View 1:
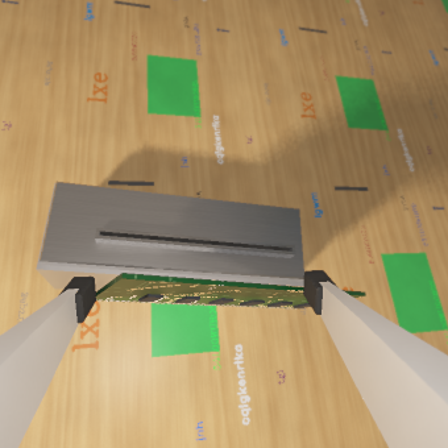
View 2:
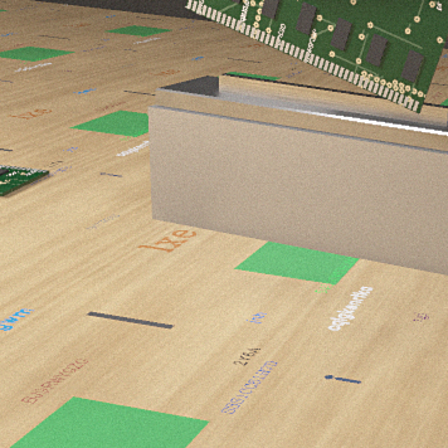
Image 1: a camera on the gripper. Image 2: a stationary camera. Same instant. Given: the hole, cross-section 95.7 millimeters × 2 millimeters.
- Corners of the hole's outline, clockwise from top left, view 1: (104, 231), (288, 247), (289, 251), (103, 235)
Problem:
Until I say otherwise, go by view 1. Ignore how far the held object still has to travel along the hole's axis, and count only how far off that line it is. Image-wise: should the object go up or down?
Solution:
Up
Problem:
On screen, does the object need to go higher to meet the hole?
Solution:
Yes
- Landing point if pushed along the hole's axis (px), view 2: (300, 103)
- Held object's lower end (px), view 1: (208, 303)
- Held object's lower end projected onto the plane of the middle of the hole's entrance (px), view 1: (201, 308)
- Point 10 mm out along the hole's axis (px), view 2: (333, 64)
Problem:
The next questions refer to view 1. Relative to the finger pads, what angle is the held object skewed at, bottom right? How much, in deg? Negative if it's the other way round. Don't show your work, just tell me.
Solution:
-27
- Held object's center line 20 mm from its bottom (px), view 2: (317, 7)
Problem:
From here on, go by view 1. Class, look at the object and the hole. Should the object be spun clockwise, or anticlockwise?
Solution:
clockwise
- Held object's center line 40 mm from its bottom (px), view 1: (264, 287)
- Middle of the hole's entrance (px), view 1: (201, 241)
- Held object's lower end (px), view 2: (301, 60)
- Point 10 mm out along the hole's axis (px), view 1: (205, 235)
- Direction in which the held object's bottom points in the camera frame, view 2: [-0.35, 0.82, 0.45]
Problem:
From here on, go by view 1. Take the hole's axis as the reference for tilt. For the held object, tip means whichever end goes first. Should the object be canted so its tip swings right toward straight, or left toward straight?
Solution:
Right
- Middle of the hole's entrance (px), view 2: (332, 90)
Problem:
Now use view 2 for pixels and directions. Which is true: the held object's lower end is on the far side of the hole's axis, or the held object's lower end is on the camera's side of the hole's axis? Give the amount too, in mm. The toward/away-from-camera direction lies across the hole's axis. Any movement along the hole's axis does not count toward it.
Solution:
Camera's side, 29.6 mm
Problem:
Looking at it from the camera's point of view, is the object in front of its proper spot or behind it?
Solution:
front
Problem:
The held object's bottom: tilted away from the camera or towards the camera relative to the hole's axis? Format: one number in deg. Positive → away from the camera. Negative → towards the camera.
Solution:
7
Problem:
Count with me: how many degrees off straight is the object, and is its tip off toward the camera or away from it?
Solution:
7 degrees, away from the camera.
